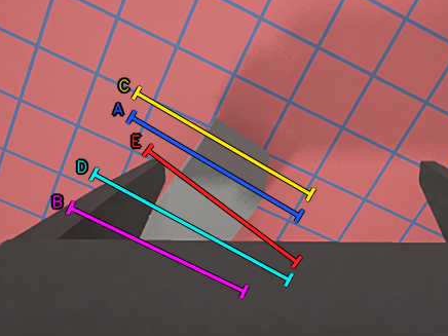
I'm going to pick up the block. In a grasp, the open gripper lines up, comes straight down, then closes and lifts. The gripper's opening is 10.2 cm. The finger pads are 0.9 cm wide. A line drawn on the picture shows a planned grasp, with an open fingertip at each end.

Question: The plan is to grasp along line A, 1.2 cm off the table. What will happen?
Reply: It's held firmly, and lifts cleanly.
